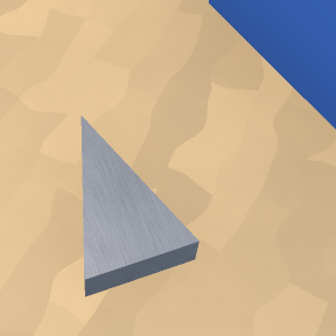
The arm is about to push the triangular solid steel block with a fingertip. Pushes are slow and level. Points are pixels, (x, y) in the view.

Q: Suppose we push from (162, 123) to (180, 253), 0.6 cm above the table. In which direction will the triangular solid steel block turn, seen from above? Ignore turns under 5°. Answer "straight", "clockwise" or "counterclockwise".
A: clockwise
